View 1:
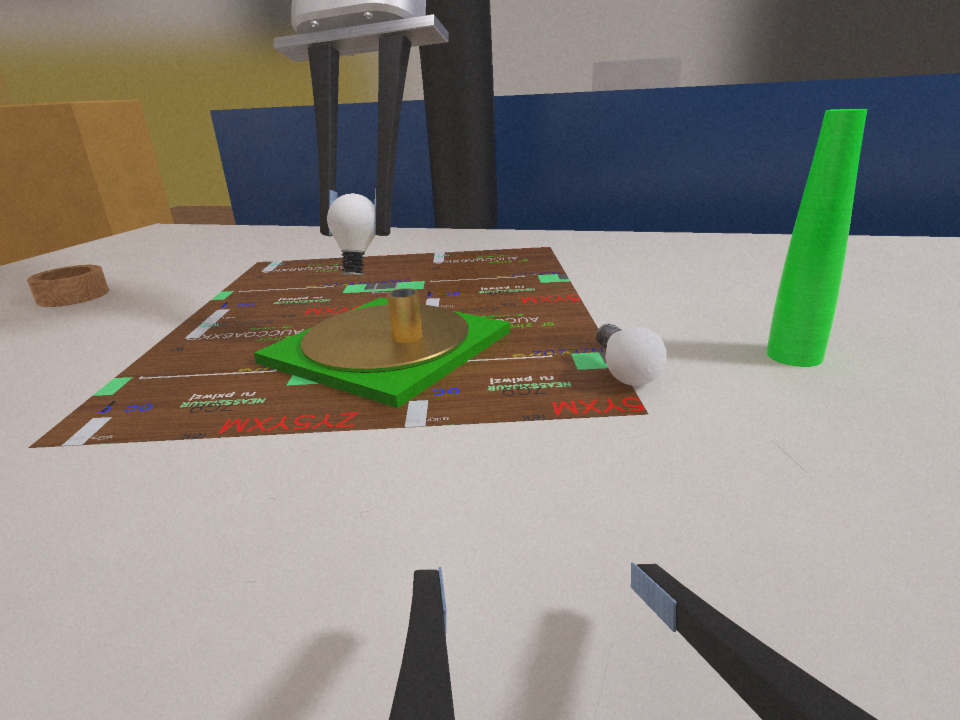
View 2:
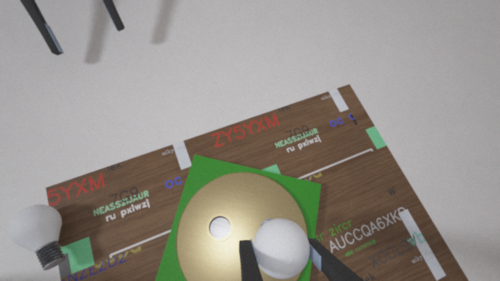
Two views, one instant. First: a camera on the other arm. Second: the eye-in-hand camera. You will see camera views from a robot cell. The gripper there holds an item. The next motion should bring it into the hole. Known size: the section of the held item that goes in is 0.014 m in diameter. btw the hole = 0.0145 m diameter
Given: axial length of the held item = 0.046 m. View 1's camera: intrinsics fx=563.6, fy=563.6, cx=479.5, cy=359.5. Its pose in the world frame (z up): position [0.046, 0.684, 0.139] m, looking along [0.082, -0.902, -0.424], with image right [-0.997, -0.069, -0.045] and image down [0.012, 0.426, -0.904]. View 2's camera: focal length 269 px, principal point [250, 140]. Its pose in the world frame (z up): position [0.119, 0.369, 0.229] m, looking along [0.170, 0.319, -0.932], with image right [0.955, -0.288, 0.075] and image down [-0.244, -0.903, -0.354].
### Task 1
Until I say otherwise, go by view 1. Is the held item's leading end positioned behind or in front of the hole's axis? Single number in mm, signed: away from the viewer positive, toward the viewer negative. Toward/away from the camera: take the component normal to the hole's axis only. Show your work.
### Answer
Leading end at [352, 275], hole at [402, 293]
Gap along the axis ≈ 8.2 mm
Pushed straight in, it lands at [354, 288]
Its miss has a component of 9.5 px away from the viewer
Scale that way ≈ 0.52 px/mm
Offset = 9.5 / 0.52 = 18.3 mm
Answer: 18.3
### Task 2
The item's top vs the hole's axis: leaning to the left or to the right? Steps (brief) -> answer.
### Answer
Leading end at [352, 275]
30 mm back along its center line: [353, 223]
If it were straight, that would be at [345, 223]
The difference has a component of 7.9 px to the right
At about 1.78 px/mm, that's 7.9 / 1.78 = 4.4 mm
Its top leans asin(4.4 / 30) = 8° that way, so its leading end points to the left
Answer: Right
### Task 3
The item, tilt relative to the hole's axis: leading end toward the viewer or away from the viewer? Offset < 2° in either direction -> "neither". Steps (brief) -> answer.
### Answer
If it were straight, the item would be seen about 74° from end-on
It's seen about 93° from end-on
Its top leans 93 - 74 = 19° away from the viewer, so its leading end points toward the viewer
Answer: Toward
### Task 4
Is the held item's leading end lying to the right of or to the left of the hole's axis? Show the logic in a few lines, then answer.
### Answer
Leading end at [352, 275], hole at [402, 293]
Gap along the axis ≈ 8.2 mm
Pushed straight in, it lands at [354, 288]
Its miss has a component of 46.9 px to the left
Scale that way ≈ 1.74 px/mm
Offset = 46.9 / 1.74 = 27.0 mm
Answer: Left
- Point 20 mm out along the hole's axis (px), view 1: [398, 258]
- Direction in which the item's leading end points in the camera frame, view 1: [-0.04, 1.00, 0.09]
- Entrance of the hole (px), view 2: [219, 227]
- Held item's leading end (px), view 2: [269, 228]
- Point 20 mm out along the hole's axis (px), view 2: [218, 225]
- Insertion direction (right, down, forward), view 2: [-0.08, 0.35, 0.93]
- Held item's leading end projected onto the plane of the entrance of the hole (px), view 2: [268, 229]
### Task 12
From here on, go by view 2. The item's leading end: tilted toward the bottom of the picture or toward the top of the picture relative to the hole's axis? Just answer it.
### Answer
Up
